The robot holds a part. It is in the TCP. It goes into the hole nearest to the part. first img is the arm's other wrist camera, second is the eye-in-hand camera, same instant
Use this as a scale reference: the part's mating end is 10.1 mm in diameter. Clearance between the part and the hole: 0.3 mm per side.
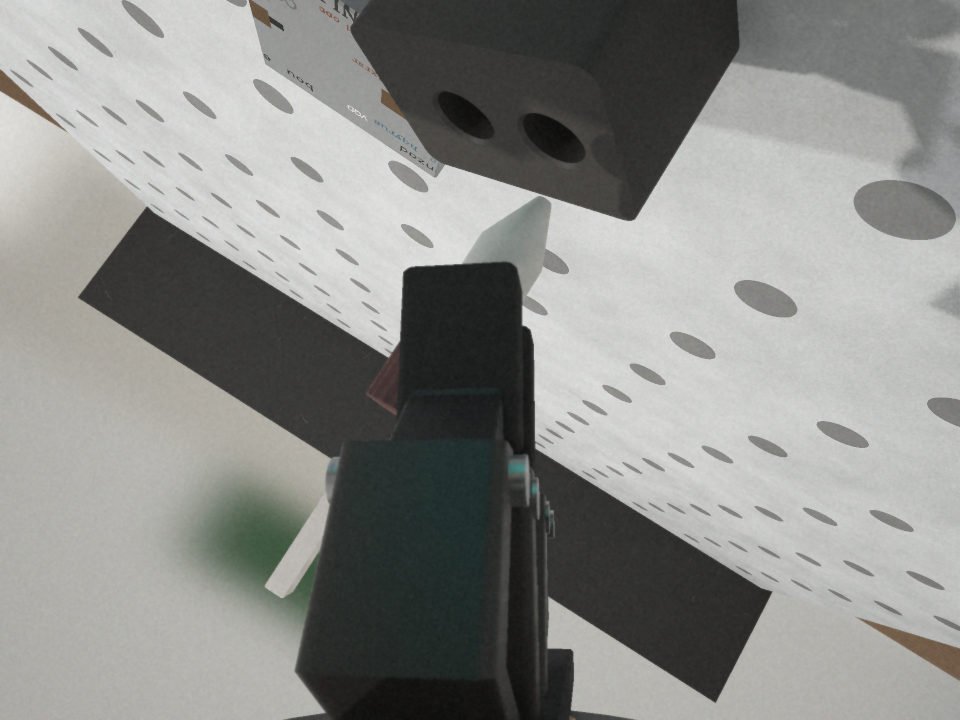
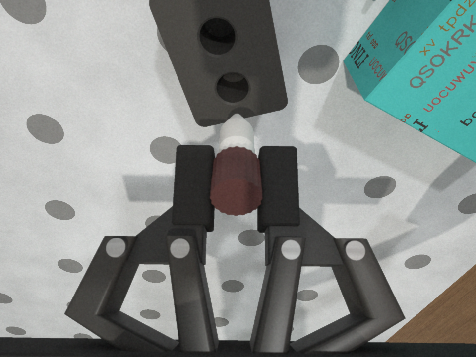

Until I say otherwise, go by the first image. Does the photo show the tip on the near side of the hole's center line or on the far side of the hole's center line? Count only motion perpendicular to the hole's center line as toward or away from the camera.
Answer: near side
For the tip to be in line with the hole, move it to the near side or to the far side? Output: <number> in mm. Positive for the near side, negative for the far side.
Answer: -3.0
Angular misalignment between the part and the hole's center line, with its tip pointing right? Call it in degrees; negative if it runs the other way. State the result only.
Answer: 0
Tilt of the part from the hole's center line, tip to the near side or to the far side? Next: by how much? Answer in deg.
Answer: 0°
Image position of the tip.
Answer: (544, 201)
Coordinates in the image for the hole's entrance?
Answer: (551, 142)
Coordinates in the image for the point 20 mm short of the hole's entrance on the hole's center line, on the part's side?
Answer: (481, 249)
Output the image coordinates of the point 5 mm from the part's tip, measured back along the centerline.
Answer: (526, 229)
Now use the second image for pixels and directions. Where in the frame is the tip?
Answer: (236, 116)
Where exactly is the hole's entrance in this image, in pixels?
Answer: (232, 89)
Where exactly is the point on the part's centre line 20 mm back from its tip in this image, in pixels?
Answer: (236, 155)
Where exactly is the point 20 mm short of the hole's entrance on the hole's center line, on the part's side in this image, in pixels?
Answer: (231, 121)
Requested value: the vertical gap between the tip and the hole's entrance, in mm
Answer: 9.8 mm
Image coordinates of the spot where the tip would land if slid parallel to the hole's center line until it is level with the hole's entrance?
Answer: (237, 101)
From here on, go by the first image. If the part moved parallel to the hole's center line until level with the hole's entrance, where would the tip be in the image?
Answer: (578, 148)
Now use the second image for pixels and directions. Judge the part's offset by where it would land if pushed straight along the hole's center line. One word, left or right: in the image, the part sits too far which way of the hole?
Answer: right
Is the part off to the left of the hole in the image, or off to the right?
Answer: It's off to the right.
